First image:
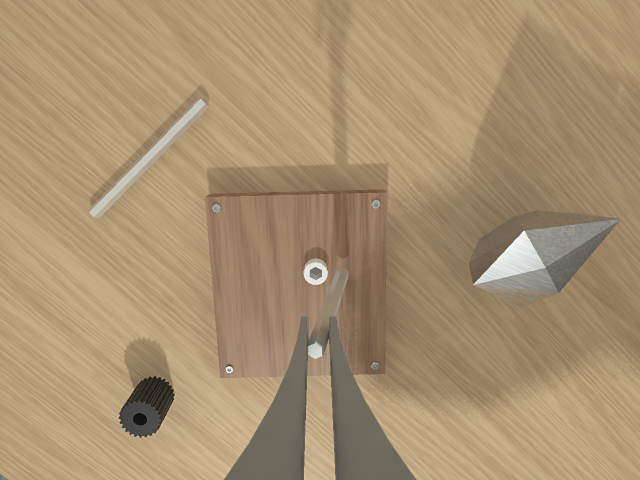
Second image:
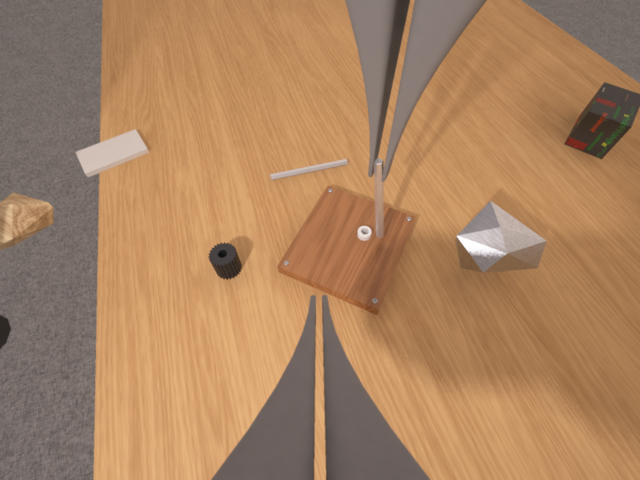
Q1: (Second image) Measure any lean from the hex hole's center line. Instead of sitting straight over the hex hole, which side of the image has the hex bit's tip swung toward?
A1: Right

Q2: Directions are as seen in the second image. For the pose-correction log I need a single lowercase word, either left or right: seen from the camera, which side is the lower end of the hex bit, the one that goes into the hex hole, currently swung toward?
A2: right

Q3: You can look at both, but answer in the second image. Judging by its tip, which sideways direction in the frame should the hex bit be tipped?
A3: Left

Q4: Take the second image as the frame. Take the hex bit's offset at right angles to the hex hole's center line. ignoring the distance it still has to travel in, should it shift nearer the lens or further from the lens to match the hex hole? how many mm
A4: further from the lens, 2.0 mm

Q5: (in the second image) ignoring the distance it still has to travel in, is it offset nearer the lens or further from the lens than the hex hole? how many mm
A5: nearer the lens, 2.0 mm

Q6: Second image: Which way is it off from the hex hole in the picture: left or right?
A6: Right

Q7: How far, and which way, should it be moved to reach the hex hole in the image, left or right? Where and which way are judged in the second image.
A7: 13.1 mm left
